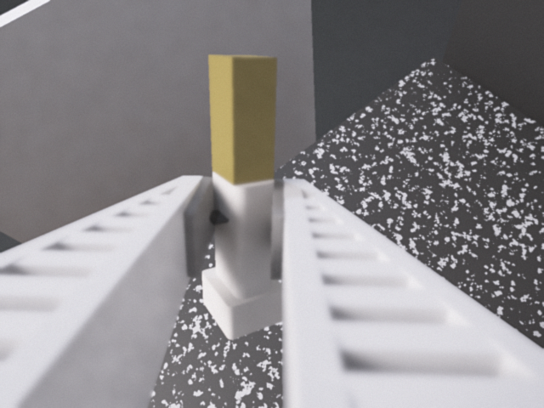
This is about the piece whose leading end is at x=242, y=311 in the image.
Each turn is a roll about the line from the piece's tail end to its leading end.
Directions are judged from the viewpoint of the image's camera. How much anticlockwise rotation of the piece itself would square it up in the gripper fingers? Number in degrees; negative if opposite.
-31

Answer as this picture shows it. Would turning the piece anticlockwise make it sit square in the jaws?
No

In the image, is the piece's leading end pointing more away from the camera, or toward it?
Away
